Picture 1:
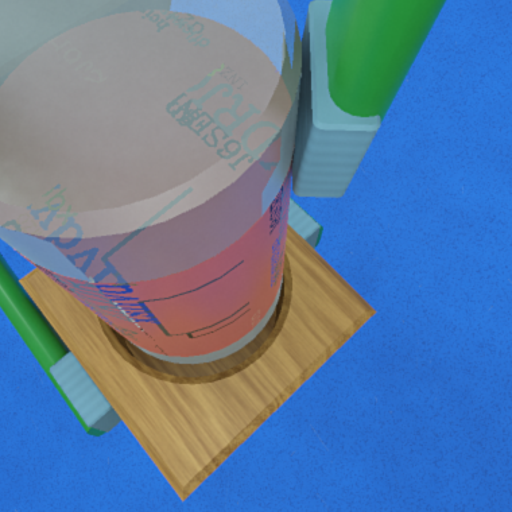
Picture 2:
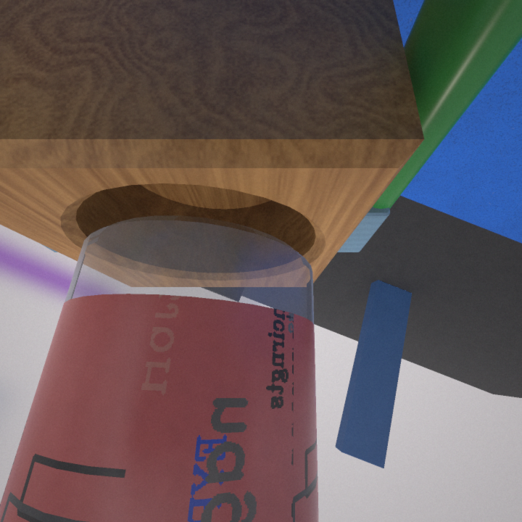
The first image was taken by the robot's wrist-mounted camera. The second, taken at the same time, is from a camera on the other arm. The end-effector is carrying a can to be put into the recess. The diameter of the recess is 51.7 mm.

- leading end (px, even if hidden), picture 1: (194, 275)
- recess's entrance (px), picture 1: (193, 280)
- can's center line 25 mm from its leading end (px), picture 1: (180, 241)
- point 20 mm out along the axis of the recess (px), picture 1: (188, 257)
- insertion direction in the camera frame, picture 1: [-0.01, 0.41, 0.91]
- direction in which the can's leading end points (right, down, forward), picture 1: [0.06, 0.42, 0.91]
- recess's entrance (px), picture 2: (204, 252)
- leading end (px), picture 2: (206, 265)
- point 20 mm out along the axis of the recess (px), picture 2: (198, 340)
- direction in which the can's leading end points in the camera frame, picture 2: [0.05, -0.93, 0.36]
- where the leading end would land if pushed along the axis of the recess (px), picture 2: (207, 251)
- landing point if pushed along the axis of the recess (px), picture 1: (194, 278)
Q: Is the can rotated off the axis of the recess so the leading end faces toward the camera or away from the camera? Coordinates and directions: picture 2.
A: away
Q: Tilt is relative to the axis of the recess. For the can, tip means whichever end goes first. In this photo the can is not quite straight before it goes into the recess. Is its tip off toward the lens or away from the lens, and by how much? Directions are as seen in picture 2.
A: Away from the lens, 3°
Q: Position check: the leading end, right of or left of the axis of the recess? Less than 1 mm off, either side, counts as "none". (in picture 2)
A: none
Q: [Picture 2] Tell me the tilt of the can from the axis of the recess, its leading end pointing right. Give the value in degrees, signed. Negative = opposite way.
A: +3
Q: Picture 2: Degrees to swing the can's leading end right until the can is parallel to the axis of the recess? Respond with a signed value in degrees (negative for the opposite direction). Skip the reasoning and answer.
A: -3
